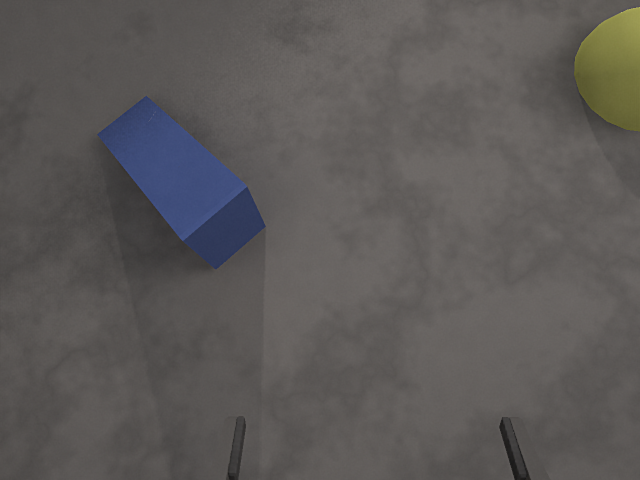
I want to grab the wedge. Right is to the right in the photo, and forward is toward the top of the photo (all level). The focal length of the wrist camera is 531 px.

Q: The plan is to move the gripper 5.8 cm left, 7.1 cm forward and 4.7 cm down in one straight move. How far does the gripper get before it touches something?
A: All the way

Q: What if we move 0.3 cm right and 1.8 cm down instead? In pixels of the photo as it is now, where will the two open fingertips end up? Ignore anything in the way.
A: [264, 414] and [489, 415]

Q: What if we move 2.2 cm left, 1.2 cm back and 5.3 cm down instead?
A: [207, 443] and [394, 444]
